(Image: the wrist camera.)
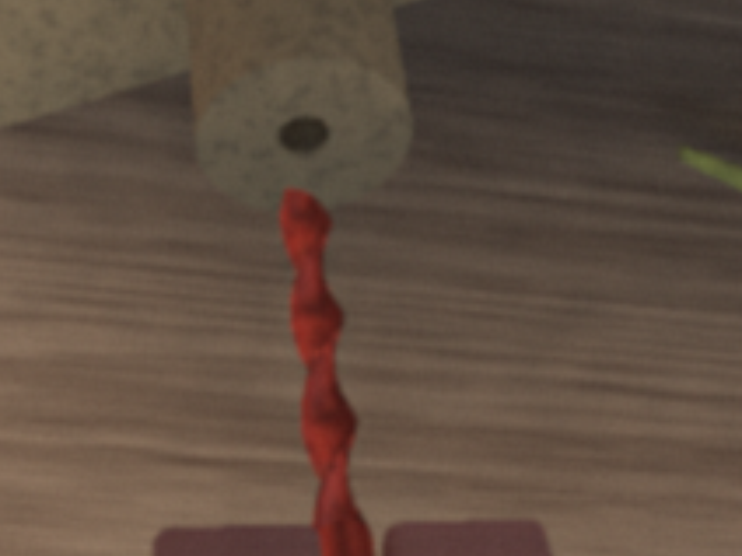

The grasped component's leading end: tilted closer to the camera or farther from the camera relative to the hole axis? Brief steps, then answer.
If it were straight, the grasped component would be seen about 47° from end-on
It's seen about 42° from end-on
Its rear end leans 47 - 42 = 5° closer to the camera, so its leading end points farther from the camera
Final answer: Farther
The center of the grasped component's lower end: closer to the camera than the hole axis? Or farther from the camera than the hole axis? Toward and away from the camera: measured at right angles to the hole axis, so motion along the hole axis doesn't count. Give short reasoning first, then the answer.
Leading end at (304, 201), hole at (304, 137)
Gap along the axis ≈ 9.7 mm
Pushed straight in, it lands at (292, 103)
Its miss has a component of 34.9 px closer to the camera
Scale that way ≈ 9.56 px/mm
Offset = 34.9 / 9.56 = 3.7 mm
Final answer: Closer
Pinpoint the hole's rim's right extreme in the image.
(330, 134)
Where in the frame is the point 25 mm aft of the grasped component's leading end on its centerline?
(336, 479)
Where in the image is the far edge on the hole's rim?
(306, 155)
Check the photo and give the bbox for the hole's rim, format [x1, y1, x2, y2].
[279, 119, 330, 155]
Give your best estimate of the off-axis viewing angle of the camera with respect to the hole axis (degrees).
46 degrees
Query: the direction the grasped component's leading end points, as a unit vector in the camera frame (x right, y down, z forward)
[-0.10, -0.53, 0.84]
